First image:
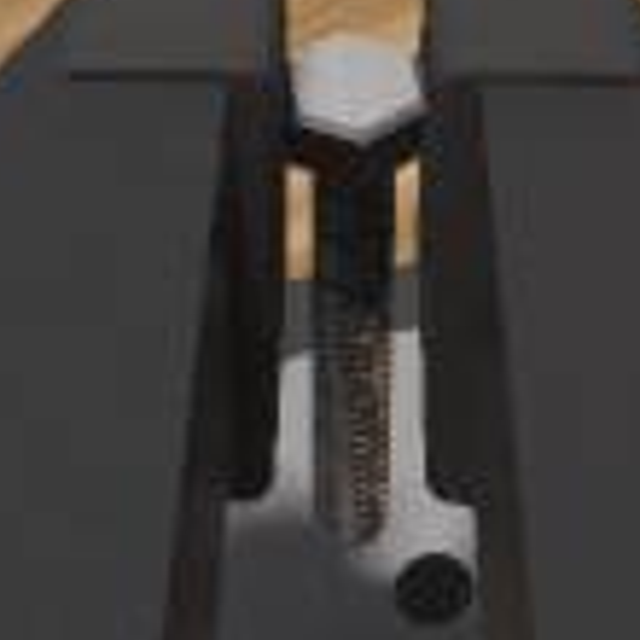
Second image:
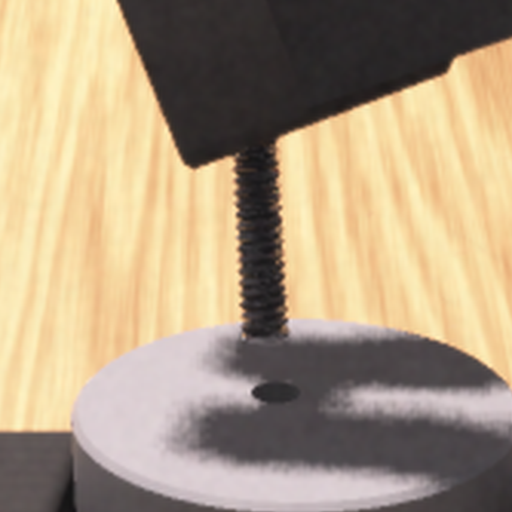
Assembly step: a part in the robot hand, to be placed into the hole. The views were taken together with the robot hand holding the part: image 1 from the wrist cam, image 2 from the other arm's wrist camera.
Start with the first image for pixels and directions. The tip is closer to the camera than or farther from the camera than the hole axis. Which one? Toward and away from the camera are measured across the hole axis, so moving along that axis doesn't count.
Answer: Farther

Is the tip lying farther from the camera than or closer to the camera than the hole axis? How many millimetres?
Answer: Farther, 0.9 mm

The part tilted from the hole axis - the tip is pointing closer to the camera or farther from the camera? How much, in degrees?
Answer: Closer, 3°

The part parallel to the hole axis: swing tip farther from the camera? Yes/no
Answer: Yes

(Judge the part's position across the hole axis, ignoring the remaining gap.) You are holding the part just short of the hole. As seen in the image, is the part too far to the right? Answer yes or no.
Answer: No

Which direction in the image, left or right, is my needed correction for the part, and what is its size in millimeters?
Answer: Right, 3.5 mm
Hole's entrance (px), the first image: (433, 588)
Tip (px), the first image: (349, 517)
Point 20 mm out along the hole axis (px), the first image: (390, 354)
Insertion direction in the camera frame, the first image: [0.11, 0.78, 0.62]
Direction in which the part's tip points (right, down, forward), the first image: [-0.02, 0.83, 0.56]
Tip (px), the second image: (265, 336)
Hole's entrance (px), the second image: (276, 392)
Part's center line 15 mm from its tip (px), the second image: (255, 151)
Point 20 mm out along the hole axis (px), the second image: (275, 163)
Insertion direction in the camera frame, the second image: [-0.01, 0.94, 0.34]
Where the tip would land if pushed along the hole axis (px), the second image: (265, 410)
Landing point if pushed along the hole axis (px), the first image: (364, 588)

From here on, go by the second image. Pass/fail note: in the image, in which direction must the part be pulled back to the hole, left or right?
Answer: Right

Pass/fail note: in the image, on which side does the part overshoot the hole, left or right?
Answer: Left
